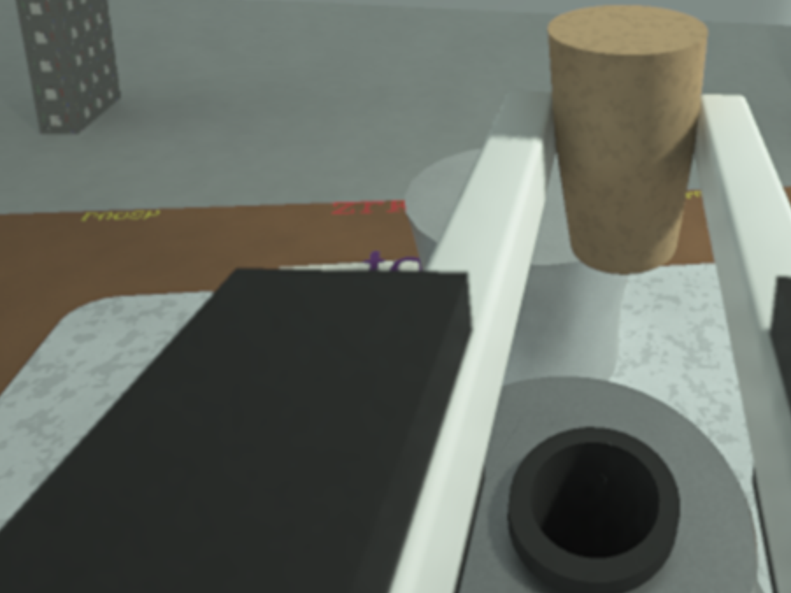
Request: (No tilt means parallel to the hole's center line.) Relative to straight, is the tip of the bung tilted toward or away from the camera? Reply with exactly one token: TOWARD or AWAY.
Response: AWAY
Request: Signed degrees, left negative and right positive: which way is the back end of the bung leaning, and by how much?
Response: -5°
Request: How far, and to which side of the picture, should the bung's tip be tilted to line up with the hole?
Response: 5° to the left
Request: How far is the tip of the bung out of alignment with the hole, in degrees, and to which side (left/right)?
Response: 5 degrees, right
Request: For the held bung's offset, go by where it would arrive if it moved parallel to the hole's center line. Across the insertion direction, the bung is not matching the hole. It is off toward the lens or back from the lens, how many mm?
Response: Back from the lens, 9.8 mm.
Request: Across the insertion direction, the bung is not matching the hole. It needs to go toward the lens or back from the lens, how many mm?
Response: Toward the lens, 9.8 mm.
